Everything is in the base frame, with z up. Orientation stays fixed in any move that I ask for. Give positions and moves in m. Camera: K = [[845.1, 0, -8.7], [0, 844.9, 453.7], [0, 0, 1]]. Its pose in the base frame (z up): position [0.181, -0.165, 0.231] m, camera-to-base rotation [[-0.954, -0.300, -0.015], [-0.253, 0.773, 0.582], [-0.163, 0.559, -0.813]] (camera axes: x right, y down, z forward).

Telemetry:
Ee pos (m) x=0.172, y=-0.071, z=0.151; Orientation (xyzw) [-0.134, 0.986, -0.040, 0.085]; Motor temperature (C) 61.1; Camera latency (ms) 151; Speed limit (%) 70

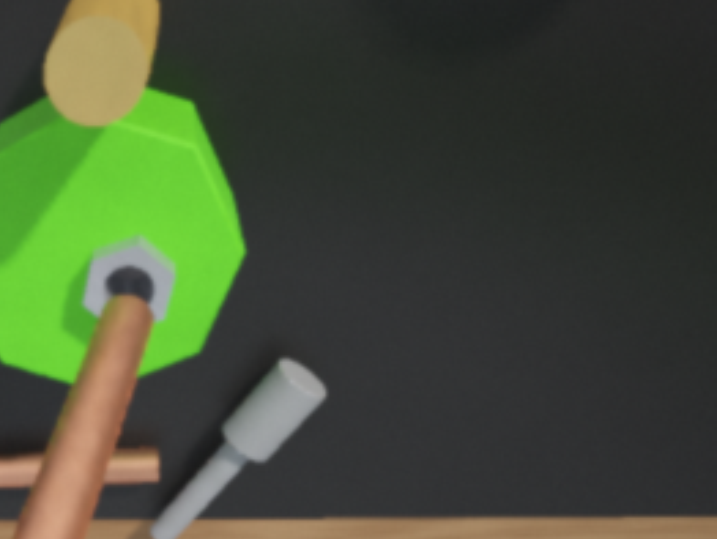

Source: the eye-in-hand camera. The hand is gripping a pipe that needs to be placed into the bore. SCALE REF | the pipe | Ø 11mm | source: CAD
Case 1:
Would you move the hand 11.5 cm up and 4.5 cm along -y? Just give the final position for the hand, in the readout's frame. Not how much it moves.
x=0.172, y=-0.116, z=0.266
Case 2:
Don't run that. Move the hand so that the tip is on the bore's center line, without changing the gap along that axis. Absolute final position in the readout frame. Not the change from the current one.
x=0.171, y=-0.067, z=0.151
